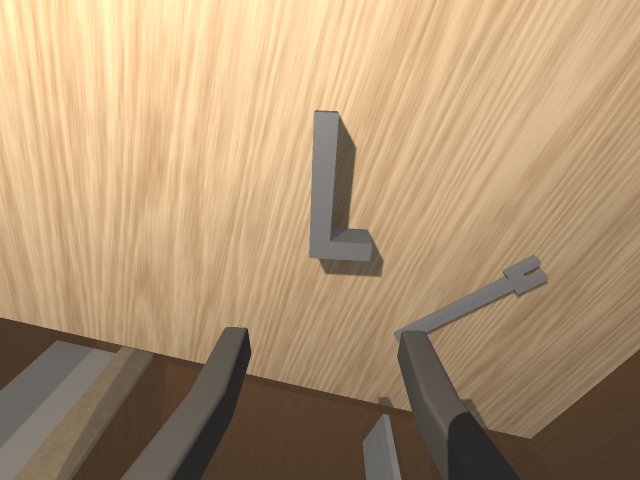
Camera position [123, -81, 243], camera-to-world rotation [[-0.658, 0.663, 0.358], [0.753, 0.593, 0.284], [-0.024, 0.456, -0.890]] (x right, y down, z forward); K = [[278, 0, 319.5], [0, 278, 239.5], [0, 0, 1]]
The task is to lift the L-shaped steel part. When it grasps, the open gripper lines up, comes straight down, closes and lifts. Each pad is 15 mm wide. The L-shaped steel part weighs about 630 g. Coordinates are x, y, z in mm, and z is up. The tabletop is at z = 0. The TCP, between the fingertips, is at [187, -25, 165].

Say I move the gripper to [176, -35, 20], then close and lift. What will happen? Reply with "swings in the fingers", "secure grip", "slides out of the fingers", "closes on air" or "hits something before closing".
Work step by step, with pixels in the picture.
Open fingertips: [292, 192] and [362, 192]
Their height above the table: 20 mm
Way in: clear.
The fingers overlap it by 9 mm from their tips.
Width at the pads: 18 mm
Once gripped, the pads press on it head-on.
Weight: about 630 g
Center of mass: [329, 202], 12 mm horizontally from the middle of where it's gripped
The pads can hold that.
Answer: secure grip

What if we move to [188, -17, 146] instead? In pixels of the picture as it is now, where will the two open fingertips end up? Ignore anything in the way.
[275, 319] and [401, 321]

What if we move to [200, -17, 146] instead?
[258, 333] and [380, 335]
